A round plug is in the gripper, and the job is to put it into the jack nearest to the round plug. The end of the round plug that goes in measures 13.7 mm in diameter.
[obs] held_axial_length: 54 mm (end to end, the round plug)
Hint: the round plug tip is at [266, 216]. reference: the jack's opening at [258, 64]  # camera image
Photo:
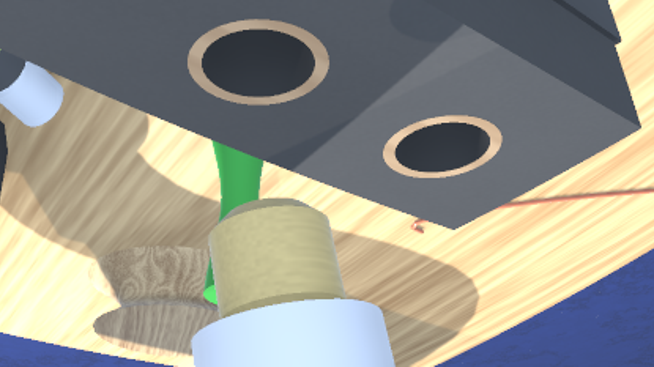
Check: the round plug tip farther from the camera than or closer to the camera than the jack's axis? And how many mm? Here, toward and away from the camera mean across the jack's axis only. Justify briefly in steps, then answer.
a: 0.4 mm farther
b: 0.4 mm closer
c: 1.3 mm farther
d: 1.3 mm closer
Leading end at [266, 216], jack at [258, 64]
Gap along the axis ≈ 20.6 mm
Pushed straight in, it lands at [264, 70]
Its miss has a component of 6.2 px farther from the camera
Scale that way ≈ 4.74 px/mm
Offset = 6.2 / 4.74 = 1.3 mm
=> c

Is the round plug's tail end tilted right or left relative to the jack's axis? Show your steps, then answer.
Leading end at [266, 216]
10 mm back along its center line: [281, 298]
If it were straight, that would be at [268, 297]
The difference has a component of 12.6 px right
At about 9.36 px/mm, that's 12.6 / 9.36 = 1.3 mm
Its tail end leans asin(1.3 / 10) = 7° that way, so its leading end points left
=> Right
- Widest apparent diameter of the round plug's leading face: 84 px
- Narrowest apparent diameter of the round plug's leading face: 34 px
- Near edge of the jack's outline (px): [258, 28]
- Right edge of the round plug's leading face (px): [308, 210]
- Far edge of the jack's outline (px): [258, 97]
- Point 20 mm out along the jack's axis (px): [259, 206]
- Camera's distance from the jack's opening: 10.8 cm
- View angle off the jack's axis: 53 deg
